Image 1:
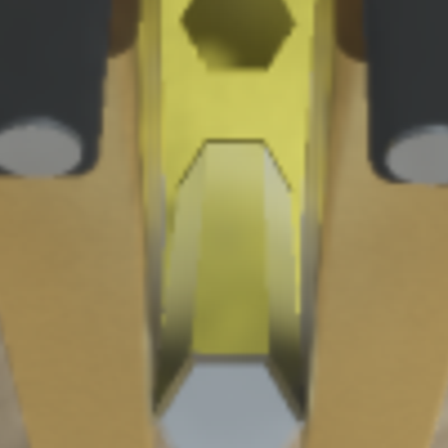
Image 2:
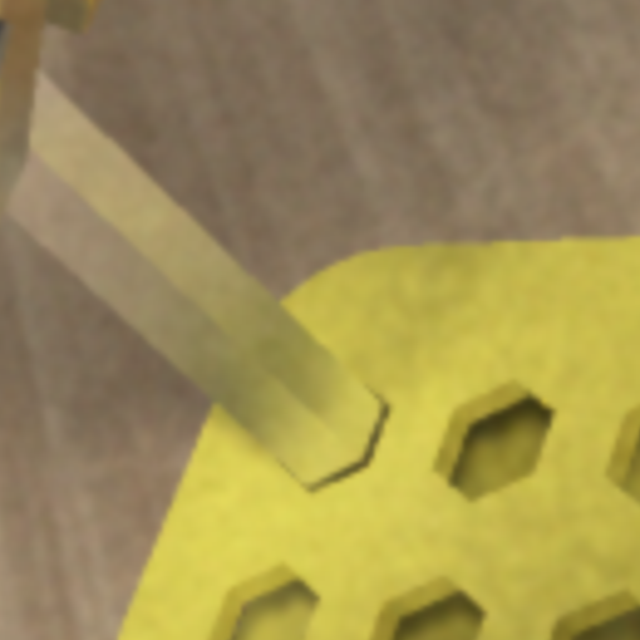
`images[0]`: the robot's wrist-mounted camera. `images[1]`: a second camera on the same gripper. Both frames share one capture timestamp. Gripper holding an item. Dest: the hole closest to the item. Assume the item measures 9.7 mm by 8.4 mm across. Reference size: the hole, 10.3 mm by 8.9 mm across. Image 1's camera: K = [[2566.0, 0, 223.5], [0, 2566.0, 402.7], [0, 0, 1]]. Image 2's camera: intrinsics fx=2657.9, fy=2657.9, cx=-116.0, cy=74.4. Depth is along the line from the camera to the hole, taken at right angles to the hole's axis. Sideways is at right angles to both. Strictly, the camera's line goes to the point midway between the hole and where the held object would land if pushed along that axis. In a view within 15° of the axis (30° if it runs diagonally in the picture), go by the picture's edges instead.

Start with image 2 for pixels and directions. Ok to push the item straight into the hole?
Yes. It's lined up and straight, so push it straight in.
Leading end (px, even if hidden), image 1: (234, 189)
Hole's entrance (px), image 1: (234, 188)
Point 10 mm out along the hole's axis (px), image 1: (233, 213)
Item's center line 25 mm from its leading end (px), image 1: (232, 255)
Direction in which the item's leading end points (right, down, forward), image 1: [0.01, -0.29, 0.96]
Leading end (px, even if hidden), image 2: (332, 433)
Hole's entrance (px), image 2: (334, 434)
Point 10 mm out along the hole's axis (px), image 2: (258, 364)
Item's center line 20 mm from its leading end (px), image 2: (178, 288)
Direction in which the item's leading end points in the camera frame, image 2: [0.64, 0.59, 0.49]
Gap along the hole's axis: 0.2 mm
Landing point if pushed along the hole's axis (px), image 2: (333, 435)
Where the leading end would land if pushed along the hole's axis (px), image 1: (234, 188)
